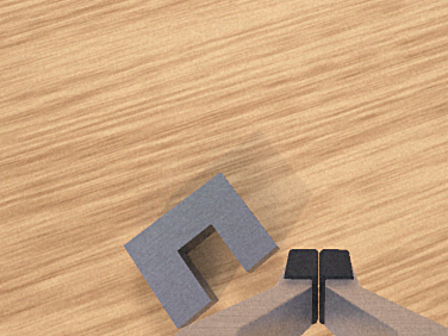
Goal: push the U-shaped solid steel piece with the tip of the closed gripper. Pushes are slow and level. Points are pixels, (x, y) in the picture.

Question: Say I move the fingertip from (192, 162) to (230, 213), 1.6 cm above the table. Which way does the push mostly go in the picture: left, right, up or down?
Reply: down

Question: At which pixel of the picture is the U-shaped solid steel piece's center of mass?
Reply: (201, 243)

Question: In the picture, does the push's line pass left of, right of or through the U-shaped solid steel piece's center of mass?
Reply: Right of it

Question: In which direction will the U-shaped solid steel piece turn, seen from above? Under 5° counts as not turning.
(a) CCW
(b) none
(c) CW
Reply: c
